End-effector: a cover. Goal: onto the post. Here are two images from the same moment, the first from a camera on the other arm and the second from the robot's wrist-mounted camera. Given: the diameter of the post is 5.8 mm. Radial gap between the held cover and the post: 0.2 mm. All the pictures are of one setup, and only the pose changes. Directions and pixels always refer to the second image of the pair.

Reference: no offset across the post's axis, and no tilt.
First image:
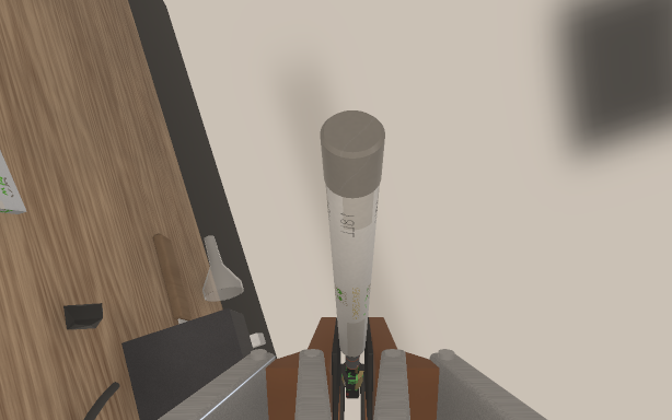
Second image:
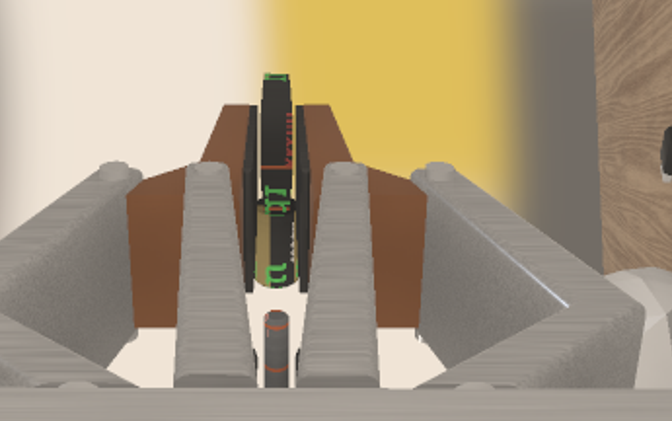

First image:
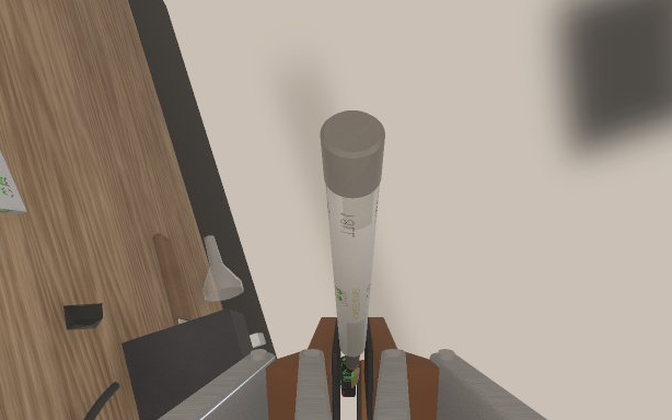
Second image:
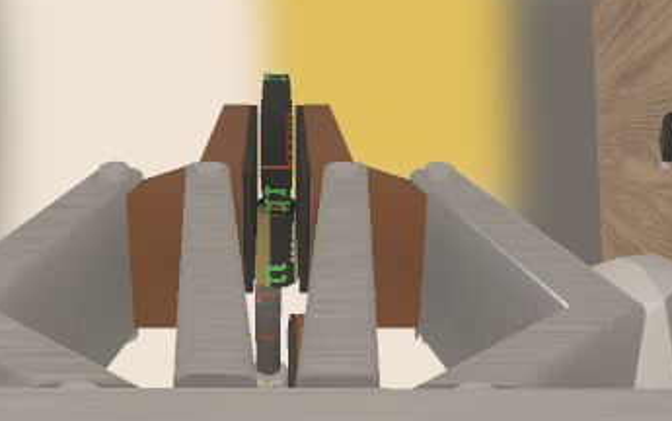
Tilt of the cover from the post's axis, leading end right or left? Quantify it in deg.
0 deg

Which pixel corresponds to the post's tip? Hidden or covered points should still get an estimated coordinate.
[268, 281]

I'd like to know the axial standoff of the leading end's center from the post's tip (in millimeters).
1.5
